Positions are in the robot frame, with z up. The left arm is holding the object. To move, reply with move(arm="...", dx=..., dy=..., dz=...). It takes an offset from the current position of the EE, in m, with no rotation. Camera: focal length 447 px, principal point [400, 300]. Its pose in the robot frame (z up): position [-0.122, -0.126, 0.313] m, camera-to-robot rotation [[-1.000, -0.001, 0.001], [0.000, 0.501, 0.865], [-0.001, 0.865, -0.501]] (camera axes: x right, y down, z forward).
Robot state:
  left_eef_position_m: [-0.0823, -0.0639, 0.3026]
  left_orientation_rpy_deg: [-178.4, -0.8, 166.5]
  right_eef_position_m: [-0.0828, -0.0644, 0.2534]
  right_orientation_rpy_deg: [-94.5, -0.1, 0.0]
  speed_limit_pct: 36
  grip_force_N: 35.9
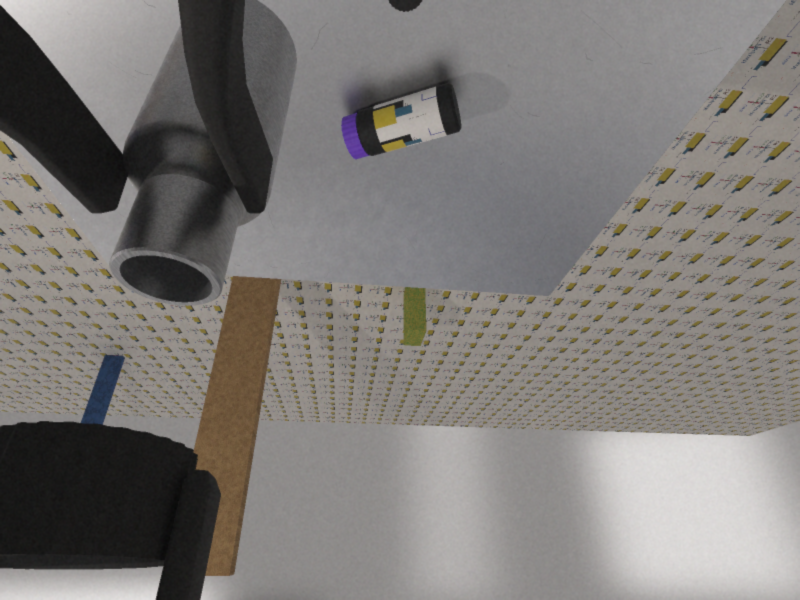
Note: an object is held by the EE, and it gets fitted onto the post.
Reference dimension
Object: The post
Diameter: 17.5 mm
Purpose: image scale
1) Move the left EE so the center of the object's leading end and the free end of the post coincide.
move(arm="left", dx=-0.0006, dy=0.0020, dz=-0.0283)
